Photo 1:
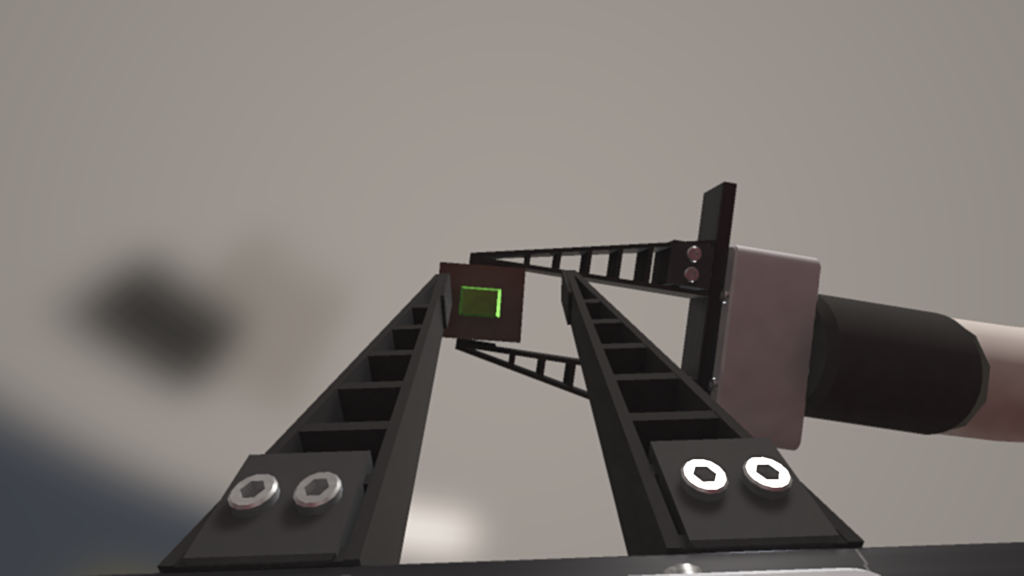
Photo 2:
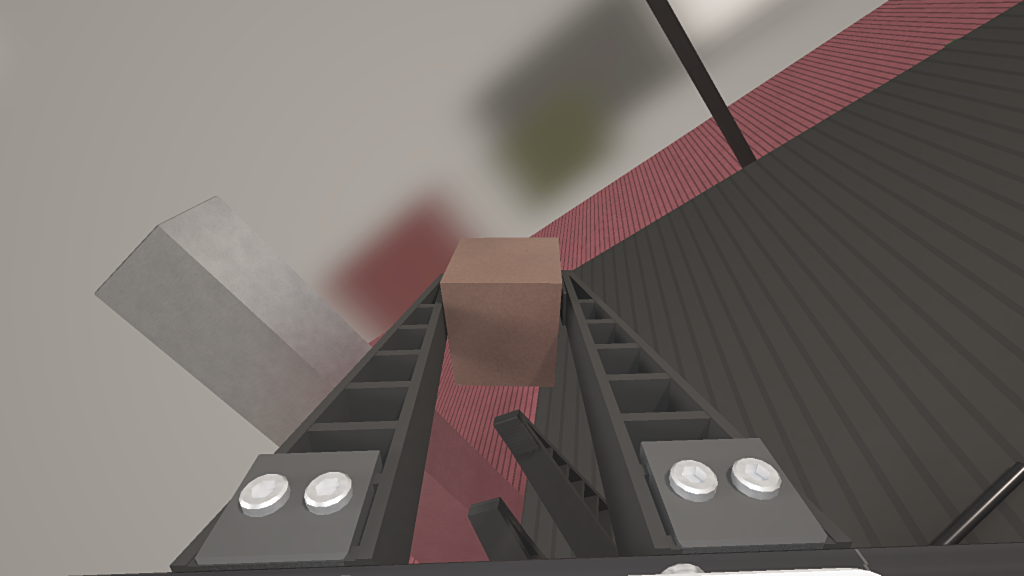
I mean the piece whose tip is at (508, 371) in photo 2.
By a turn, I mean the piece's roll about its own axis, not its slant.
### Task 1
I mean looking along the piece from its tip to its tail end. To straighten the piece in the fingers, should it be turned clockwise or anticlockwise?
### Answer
Clockwise
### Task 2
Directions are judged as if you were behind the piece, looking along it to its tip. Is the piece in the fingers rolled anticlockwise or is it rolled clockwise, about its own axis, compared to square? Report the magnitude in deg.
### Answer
Clockwise, 5°
